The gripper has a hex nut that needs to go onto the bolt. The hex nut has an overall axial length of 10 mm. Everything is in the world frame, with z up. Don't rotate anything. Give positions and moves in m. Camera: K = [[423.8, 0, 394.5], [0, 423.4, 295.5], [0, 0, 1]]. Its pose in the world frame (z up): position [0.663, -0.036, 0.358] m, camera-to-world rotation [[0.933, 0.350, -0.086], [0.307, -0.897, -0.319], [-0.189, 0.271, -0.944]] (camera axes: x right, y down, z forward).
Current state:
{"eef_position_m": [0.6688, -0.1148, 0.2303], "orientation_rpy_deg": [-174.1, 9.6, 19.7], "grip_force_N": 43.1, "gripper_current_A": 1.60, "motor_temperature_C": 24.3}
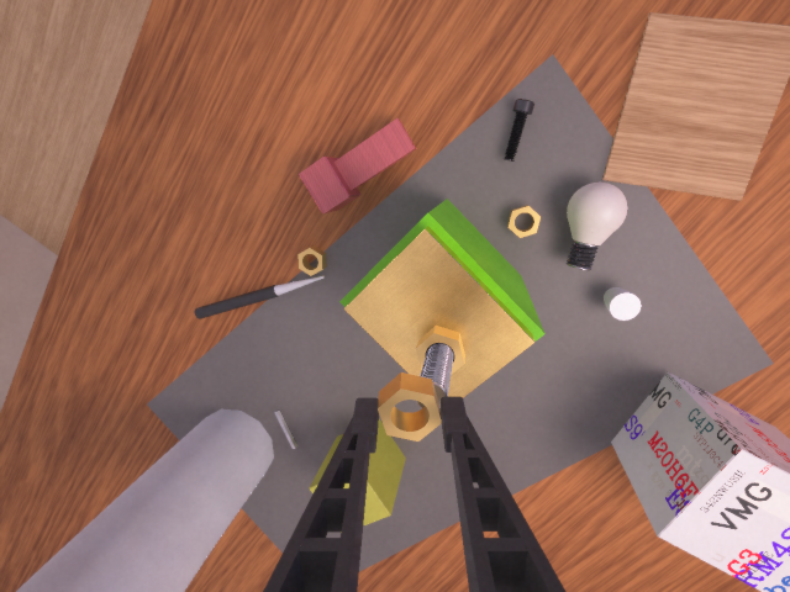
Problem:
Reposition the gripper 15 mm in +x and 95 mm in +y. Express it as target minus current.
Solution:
[0.0150, 0.0950, 0.0000]
